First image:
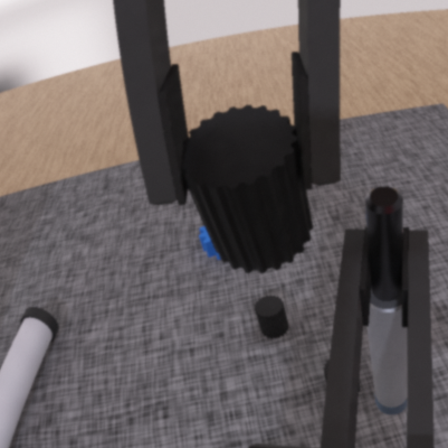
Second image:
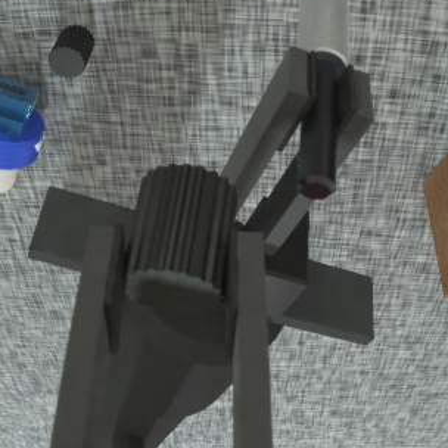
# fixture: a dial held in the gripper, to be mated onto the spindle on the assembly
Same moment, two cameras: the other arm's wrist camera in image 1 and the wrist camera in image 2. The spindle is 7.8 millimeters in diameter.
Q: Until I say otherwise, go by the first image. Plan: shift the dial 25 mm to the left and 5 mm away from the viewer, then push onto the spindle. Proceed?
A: Not yet. That move goes the wrong way. Tilt the dial's rear end 2 deg away from the viewer, pivoting on its leading end. Shift the dial 25 mm to the right and 5 mm away from the viewer. Then guide it straight on.
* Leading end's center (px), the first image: [262, 230]
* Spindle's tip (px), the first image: [383, 196]
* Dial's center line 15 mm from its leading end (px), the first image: [245, 175]
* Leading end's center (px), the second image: [189, 191]
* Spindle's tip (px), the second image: [315, 191]
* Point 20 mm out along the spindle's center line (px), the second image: [310, 281]
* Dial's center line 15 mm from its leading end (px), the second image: [177, 257]
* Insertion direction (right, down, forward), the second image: [0.13, -0.85, 0.52]
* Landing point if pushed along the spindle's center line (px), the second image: [190, 186]
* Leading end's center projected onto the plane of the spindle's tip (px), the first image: [263, 234]
